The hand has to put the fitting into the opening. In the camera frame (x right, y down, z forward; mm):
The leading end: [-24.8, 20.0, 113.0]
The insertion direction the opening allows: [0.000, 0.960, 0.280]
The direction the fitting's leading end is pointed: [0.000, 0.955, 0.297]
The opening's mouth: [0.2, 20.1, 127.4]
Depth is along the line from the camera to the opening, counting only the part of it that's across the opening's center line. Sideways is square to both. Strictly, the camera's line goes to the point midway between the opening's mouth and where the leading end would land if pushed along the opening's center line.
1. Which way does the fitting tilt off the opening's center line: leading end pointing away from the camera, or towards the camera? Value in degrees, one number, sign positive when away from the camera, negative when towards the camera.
1
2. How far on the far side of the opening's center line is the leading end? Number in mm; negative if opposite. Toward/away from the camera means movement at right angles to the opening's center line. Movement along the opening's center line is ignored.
-11.0
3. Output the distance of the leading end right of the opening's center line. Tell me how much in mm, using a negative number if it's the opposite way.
-26.4
